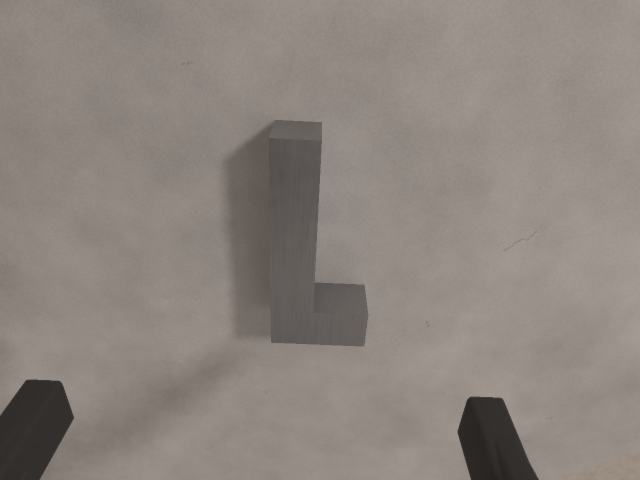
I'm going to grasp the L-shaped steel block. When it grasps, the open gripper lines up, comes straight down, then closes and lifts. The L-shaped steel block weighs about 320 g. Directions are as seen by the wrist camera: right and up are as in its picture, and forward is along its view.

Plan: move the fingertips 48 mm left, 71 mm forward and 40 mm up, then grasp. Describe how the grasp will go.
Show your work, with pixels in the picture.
Open fingertips: [46, 240] and [290, 250]
Their height above the table: 7 mm
Way in: a finger hits the L-shaped steel block at [309, 284].
Answer: A finger hits the L-shaped steel block on the way in.

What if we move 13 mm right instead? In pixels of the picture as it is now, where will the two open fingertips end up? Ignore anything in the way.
[121, 399] and [511, 414]

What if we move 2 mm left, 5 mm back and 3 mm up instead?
[48, 397] and [459, 412]
